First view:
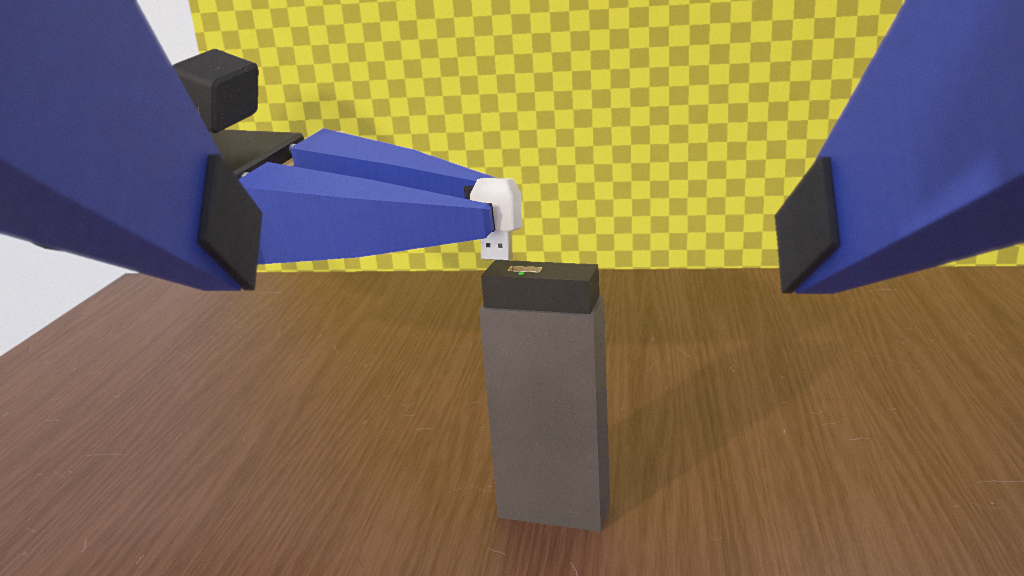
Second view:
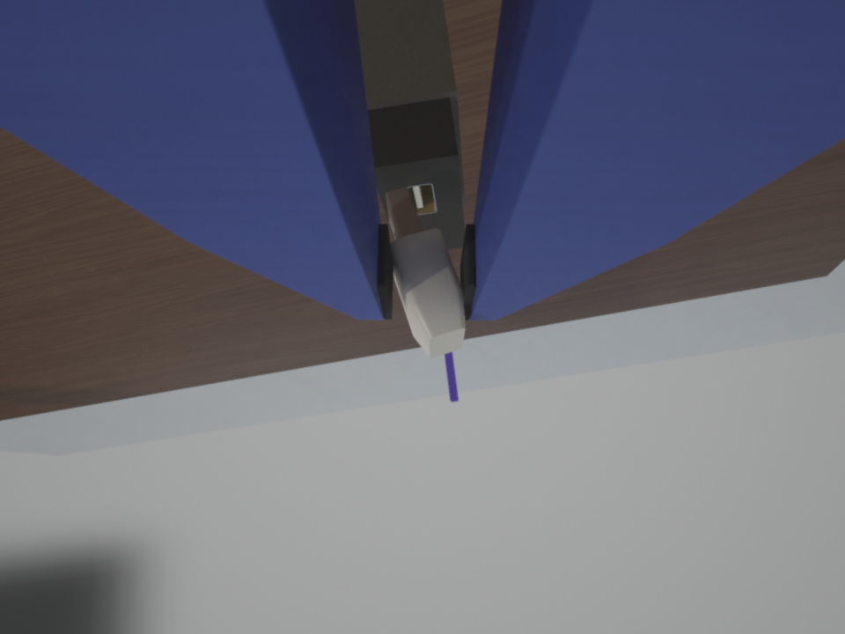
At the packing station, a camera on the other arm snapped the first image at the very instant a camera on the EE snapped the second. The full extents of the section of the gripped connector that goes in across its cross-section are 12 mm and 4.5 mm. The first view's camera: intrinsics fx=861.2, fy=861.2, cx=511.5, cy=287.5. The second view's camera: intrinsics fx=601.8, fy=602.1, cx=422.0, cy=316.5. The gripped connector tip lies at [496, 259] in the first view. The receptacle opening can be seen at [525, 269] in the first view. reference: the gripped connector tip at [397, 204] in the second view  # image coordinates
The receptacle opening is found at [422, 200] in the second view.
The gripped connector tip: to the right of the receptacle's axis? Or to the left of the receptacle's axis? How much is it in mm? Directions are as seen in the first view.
11 mm left

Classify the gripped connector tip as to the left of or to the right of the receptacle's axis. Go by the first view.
Left

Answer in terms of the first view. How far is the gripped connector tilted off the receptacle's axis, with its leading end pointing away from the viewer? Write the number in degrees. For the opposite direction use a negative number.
-11

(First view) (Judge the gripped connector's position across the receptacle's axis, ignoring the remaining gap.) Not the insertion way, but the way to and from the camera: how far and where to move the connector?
1 mm farther from the camera

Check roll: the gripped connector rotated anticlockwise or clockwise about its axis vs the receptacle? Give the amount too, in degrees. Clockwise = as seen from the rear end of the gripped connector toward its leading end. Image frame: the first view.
6 deg clockwise

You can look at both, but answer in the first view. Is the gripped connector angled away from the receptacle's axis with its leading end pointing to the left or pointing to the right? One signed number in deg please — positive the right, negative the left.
-3
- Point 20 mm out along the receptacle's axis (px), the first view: [521, 221]
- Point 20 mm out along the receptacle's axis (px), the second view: [432, 282]
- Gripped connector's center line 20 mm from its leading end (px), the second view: [427, 289]
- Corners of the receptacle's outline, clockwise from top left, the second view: [407, 187], [431, 183], [436, 211], [414, 215]
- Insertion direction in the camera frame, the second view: [-0.11, -0.94, 0.32]
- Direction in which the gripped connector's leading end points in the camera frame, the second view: [-0.31, -0.89, 0.33]
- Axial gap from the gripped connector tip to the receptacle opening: 6 mm
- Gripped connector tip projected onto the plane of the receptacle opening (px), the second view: [394, 180]
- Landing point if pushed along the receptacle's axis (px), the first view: [498, 272]
